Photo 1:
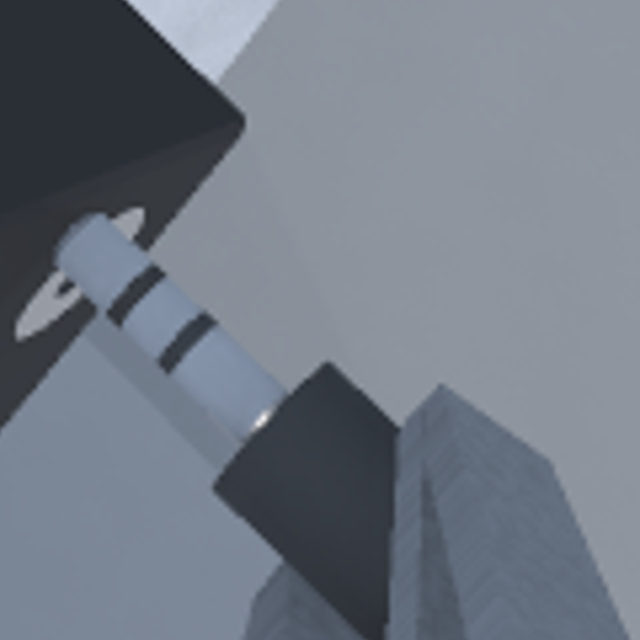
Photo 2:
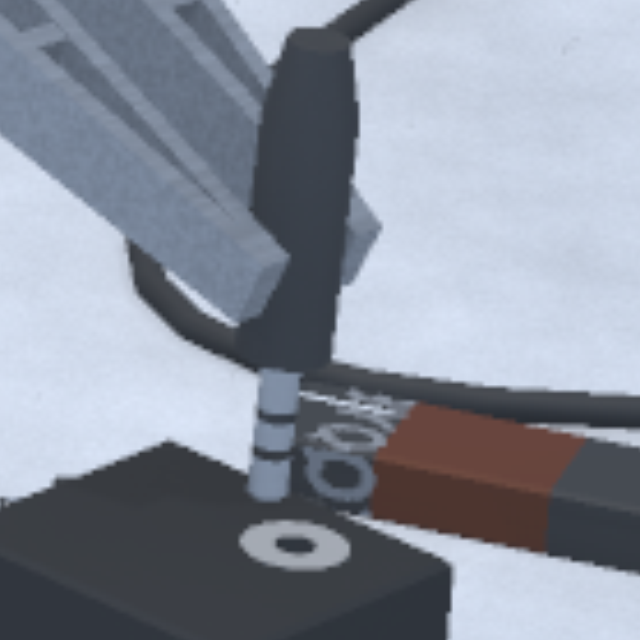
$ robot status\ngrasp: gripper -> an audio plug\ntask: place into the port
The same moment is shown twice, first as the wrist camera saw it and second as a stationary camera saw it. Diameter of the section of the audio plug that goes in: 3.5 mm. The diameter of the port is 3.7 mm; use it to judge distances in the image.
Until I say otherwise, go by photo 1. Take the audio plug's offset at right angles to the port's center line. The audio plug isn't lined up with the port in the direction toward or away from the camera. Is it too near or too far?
Too near
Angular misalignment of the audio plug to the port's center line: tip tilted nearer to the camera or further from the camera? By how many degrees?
2 degrees nearer
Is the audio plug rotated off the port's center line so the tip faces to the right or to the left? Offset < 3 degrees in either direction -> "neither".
neither
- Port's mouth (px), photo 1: (80, 272)
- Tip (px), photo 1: (72, 232)
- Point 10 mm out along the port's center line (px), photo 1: (210, 404)
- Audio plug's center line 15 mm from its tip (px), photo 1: (286, 439)
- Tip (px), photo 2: (266, 496)
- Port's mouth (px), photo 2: (295, 545)
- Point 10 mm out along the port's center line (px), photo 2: (303, 439)
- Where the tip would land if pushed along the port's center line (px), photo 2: (266, 498)
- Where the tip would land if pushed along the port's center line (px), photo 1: (69, 229)
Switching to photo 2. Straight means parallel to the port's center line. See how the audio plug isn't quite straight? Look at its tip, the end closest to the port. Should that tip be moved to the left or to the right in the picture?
Right
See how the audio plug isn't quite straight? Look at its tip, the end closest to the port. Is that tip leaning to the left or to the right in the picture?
Left
